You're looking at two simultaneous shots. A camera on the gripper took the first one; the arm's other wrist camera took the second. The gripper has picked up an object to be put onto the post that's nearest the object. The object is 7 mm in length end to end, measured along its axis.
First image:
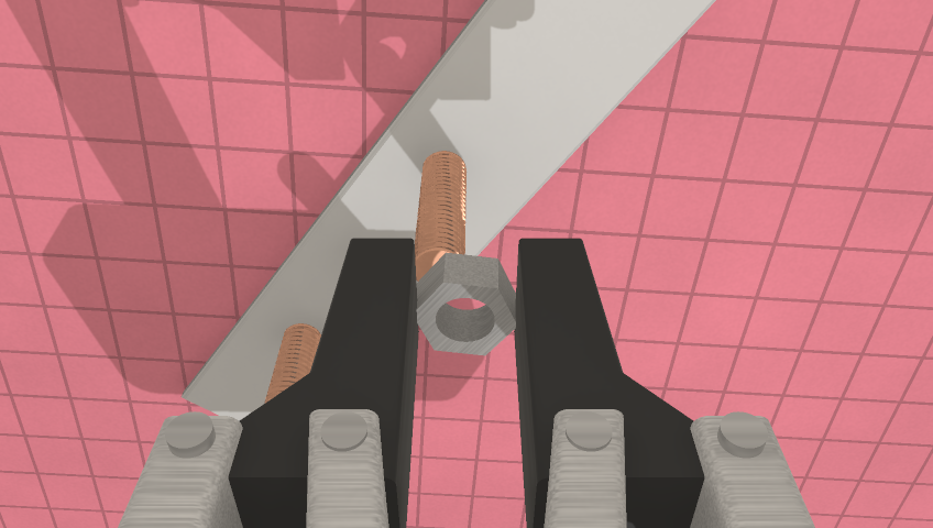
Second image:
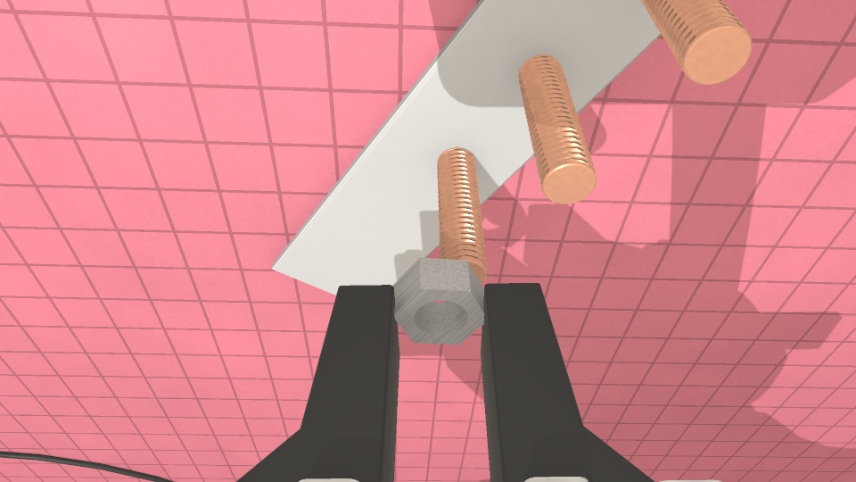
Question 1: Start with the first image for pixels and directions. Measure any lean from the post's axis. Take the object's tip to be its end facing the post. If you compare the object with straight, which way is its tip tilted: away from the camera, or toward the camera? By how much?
Toward the camera, 3 degrees
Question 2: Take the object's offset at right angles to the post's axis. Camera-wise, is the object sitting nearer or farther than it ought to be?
farther
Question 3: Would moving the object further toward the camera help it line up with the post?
Yes
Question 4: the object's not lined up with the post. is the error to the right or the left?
to the right
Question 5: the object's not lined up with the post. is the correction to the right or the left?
to the left
